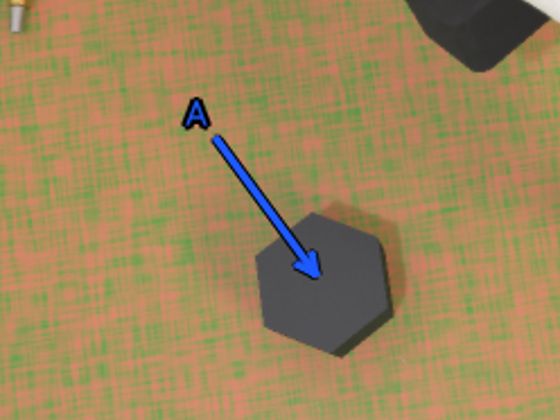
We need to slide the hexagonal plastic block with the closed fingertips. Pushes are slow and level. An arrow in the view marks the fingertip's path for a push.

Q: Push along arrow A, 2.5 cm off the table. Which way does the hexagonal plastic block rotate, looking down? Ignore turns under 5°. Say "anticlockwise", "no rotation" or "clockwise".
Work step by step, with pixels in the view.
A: The push goes from [216, 139] to [315, 273].
In the view, it goes mostly down.
The center of mass is at [327, 287].
The push's line passes through the center of mass.
Pushing down, through the center of mass, slides it with almost no turn.
Answer: no rotation
